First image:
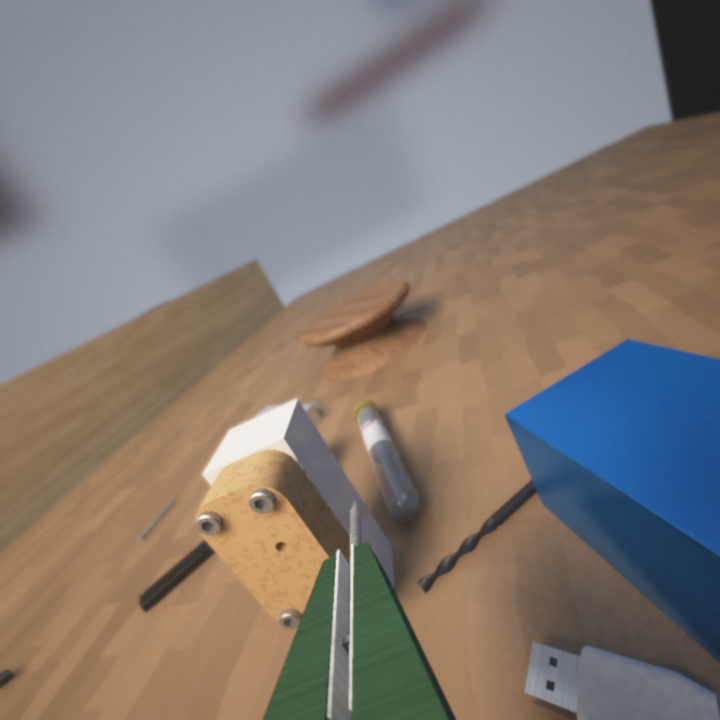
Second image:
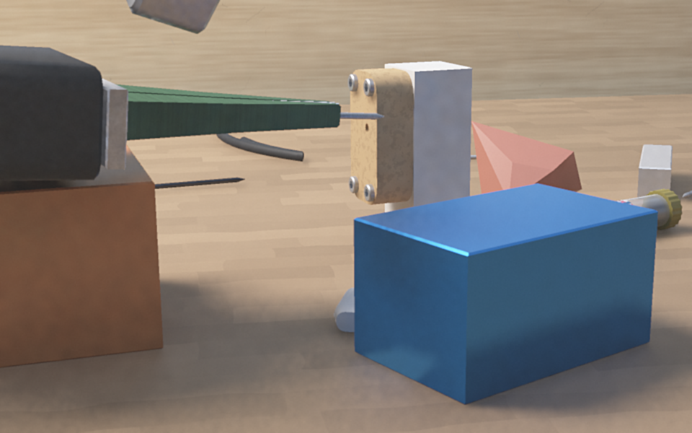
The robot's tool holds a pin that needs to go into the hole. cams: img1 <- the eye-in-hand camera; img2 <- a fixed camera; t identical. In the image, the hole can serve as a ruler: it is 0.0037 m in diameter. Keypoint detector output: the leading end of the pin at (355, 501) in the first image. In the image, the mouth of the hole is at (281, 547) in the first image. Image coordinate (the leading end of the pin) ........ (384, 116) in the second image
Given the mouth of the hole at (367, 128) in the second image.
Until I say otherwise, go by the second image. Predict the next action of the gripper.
Swing the pin's back end 4 degrees toward the bottom of the picture and 5 degrees to the far side, pivoting on its tip. Shift the pin 3.9 mm toward the bottom of the picture and 28.7 mm to the far side. Then push it straight in.
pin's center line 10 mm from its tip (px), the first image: (355, 529)
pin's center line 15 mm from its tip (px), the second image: (347, 115)
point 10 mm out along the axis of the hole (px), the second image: (343, 129)
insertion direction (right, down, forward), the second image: [0.93, -0.09, 0.35]
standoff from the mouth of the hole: 4.5 mm
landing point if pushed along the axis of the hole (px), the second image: (395, 115)
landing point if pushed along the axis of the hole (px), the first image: (356, 488)

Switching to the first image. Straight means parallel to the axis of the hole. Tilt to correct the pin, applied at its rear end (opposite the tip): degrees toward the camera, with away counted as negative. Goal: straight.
-7°
